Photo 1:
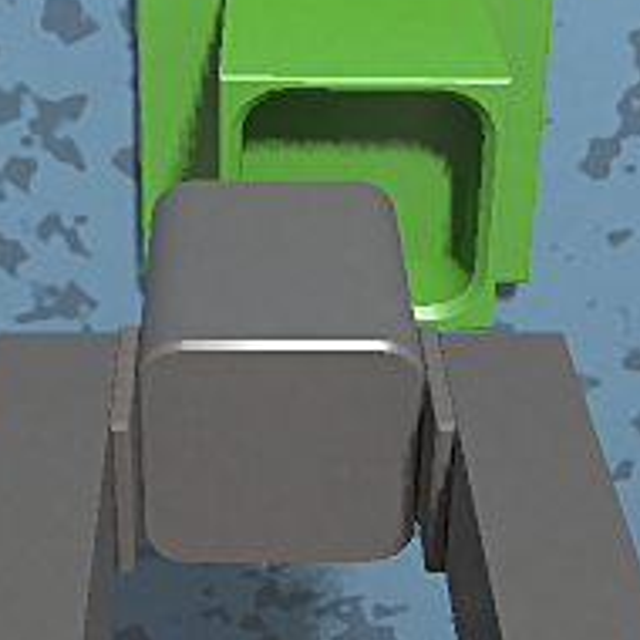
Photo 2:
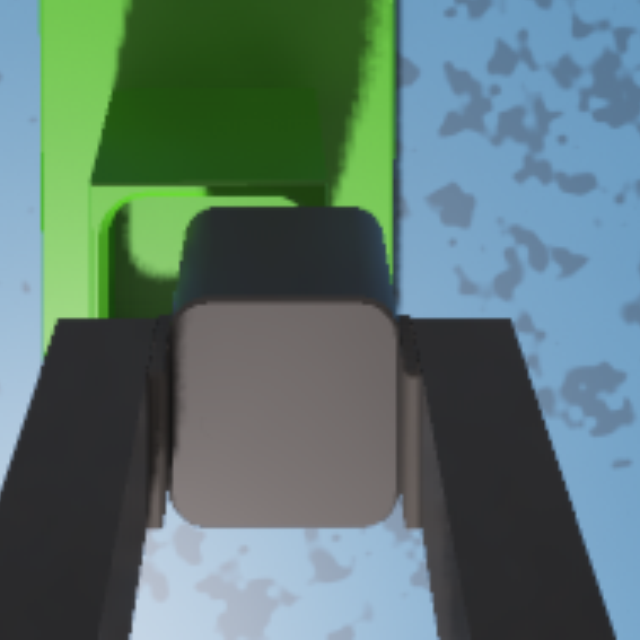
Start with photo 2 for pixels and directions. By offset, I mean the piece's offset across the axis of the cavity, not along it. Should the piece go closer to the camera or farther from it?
Farther
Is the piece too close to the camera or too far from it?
Too close
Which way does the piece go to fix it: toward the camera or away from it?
Away from the camera, 3.9 mm.
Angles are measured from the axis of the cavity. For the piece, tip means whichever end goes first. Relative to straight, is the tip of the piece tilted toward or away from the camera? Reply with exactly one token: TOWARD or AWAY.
AWAY
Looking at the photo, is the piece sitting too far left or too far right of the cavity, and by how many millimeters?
Too far right, 10.2 mm
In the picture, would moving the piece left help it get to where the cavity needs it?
Yes
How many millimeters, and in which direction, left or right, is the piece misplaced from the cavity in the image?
10.2 mm, right
